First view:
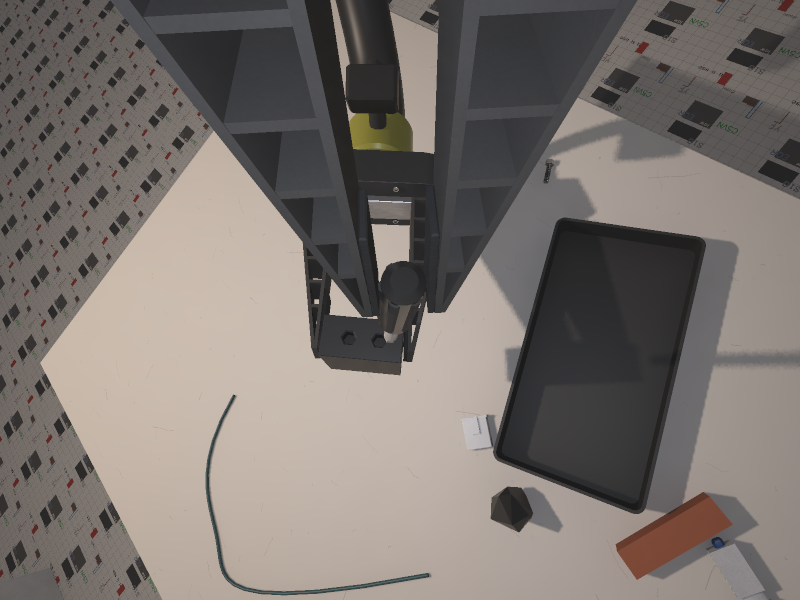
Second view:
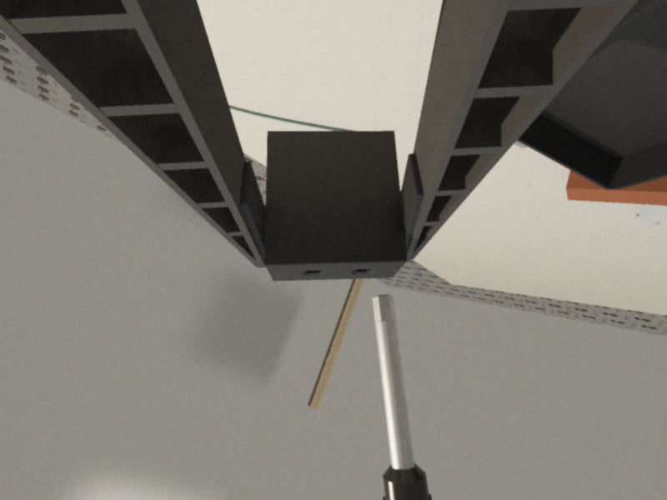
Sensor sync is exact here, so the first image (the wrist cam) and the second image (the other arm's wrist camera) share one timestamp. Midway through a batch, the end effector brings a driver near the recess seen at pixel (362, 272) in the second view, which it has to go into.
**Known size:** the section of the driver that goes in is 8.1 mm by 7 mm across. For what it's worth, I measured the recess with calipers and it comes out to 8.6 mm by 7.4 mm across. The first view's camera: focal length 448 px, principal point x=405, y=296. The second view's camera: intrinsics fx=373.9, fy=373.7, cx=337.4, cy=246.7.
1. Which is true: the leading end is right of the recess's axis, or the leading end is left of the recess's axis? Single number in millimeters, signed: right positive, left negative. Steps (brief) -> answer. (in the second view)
Leading end at x=382, y=295, recess at x=362, y=272
Gap along the axis ≈ 9.8 mm
Pushed straight in, it lands at x=380, y=271
Its miss has a component of 18.0 px right
Scale that way ≈ 2.51 px/mm
Offset = 18.0 / 2.51 = 7.2 mm
=> +7.2
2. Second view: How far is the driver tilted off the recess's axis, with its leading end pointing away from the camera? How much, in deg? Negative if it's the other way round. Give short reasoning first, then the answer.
Leading end at x=382, y=295
50 mm back along its center line: x=399, y=433
If it were straight, that would be at x=392, y=436
The difference has a component of 2.2 px farther from the camera
At about 0.54 px/mm, that's 2.2 / 0.54 = 4.1 mm
Its back end leans asin(4.1 / 50) = 5° that way, so its leading end points closer to the camera
=> -5
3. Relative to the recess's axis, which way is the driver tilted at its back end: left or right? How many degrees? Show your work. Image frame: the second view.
Leading end at x=382, y=295
50 mm back along its center line: x=399, y=433
If it were straight, that would be at x=392, y=436
The difference has a component of 6.8 px right
At about 2.81 px/mm, that's 6.8 / 2.81 = 2.4 mm
Its back end leans asin(2.4 / 50) = 3° that way, so its leading end points left
=> Right, 3°
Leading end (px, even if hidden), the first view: x=390, y=337
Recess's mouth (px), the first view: x=379, y=340
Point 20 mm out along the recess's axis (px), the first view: x=377, y=333
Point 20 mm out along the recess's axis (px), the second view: x=365, y=322
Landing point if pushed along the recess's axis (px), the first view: x=390, y=340
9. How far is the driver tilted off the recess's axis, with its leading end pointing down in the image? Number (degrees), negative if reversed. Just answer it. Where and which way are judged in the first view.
-4
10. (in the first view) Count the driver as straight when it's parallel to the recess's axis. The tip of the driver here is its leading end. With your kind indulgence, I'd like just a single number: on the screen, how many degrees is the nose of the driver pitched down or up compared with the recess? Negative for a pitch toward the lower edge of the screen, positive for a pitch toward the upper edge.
+4°
